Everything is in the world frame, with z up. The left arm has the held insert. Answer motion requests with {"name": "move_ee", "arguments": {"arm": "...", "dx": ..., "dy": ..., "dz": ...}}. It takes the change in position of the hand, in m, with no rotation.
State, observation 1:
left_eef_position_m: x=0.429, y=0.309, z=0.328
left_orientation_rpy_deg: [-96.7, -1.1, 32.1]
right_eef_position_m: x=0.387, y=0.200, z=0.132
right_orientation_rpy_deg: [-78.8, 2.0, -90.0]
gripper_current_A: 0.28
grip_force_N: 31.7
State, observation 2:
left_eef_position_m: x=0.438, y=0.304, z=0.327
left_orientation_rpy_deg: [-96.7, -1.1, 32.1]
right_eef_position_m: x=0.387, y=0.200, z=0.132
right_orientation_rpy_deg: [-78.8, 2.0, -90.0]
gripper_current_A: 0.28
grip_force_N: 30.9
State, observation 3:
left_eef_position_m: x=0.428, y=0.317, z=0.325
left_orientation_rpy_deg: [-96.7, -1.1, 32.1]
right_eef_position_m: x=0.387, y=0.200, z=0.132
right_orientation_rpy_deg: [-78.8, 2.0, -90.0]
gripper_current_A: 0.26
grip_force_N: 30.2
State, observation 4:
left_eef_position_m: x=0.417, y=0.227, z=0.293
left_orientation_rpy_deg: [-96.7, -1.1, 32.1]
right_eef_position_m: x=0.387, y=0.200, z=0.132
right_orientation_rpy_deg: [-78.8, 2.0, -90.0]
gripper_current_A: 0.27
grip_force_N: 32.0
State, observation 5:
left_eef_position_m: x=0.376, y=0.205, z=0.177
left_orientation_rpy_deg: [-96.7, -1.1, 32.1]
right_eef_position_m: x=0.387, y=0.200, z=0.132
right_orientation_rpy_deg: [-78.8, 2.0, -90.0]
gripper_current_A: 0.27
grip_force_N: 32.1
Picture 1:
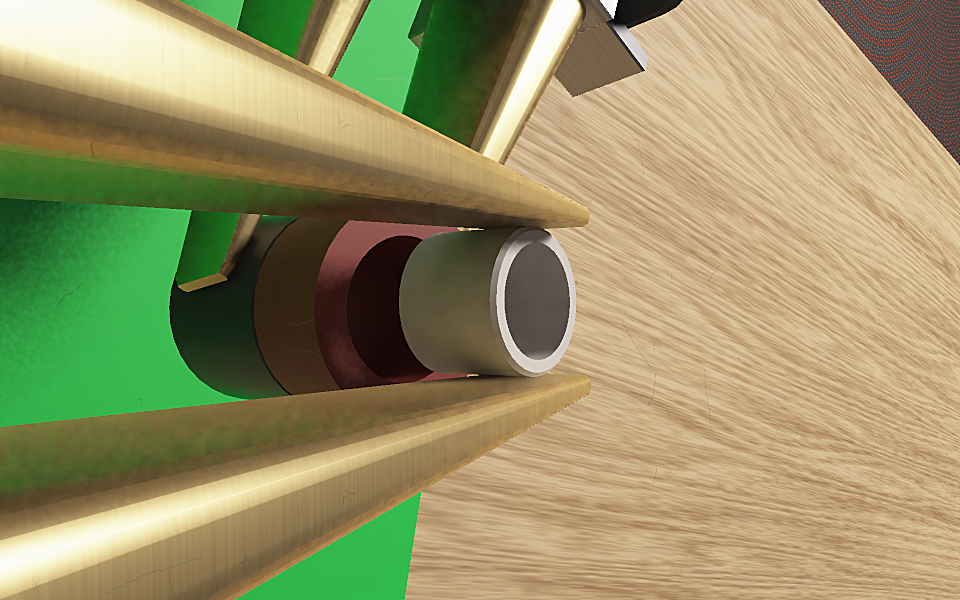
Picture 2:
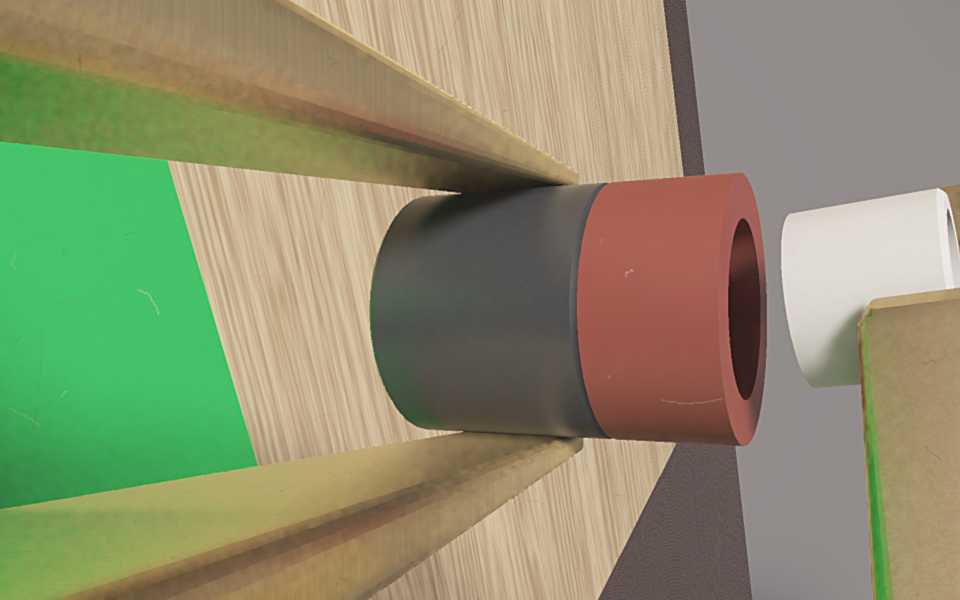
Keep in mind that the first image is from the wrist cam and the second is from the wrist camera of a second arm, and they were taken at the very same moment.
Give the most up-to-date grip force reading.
32.1 N
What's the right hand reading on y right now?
0.200 m
